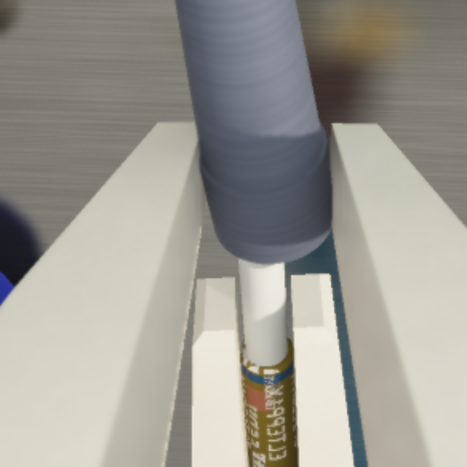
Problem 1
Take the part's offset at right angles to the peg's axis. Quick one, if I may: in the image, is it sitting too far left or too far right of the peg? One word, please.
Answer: right
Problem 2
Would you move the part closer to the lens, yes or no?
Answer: No
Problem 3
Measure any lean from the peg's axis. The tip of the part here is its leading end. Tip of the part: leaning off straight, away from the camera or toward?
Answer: Away
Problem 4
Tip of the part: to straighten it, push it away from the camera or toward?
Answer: Toward
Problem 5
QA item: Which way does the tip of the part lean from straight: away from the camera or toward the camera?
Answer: The tip leans 7° away from the camera.
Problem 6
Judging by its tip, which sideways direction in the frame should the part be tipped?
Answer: Left
